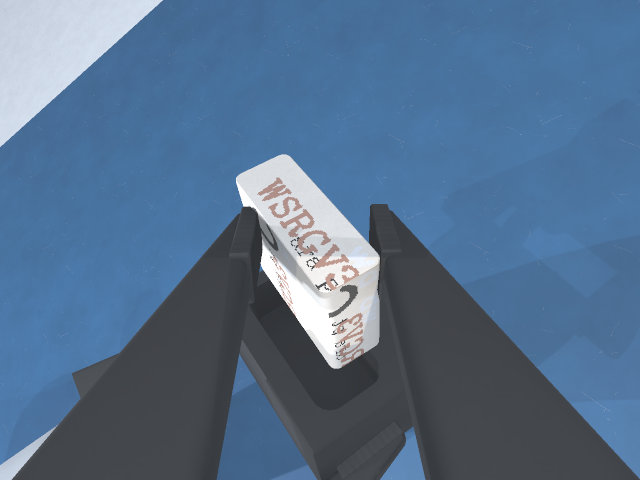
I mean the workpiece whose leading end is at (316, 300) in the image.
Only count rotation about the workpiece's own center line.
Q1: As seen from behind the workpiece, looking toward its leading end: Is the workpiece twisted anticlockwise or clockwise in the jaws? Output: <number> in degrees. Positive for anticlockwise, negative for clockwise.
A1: +30.6
